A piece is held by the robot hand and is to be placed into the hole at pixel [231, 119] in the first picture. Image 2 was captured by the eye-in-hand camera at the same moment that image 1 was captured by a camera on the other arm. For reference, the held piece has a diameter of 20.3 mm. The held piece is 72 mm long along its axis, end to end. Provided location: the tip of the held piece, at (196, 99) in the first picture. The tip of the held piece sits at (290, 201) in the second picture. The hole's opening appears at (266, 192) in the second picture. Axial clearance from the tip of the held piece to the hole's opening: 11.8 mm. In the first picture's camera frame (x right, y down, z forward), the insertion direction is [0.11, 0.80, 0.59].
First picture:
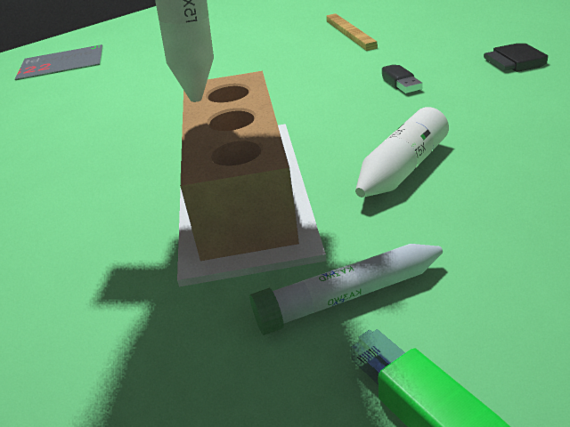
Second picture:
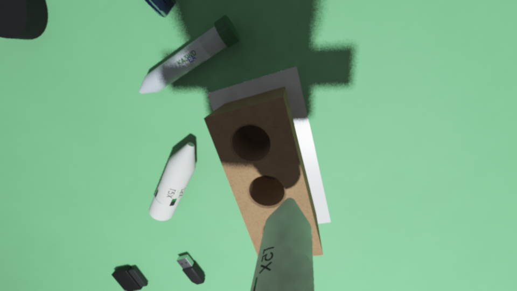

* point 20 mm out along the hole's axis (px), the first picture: (223, 77)
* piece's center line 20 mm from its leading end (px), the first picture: (189, 55)
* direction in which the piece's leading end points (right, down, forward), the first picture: [0.05, 0.83, 0.56]
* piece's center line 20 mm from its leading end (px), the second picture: (287, 232)
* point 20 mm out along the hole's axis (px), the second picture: (262, 215)
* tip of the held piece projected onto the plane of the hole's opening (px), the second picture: (290, 188)
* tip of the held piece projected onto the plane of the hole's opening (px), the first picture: (201, 123)

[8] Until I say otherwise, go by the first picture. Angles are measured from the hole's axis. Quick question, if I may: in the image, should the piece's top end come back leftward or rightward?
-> It should come back 3.8° leftward.

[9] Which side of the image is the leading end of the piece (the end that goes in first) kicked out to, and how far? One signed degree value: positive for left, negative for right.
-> 3.8°

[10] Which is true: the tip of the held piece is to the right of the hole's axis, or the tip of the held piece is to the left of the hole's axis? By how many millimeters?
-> left, 13.9 mm

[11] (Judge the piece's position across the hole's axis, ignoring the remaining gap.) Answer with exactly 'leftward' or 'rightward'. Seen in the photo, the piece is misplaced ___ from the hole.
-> leftward

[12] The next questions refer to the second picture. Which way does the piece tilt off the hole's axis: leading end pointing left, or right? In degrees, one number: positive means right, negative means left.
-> 3.1

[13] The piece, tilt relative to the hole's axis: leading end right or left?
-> right

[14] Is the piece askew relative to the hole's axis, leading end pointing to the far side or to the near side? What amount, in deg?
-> near side, 2.6°
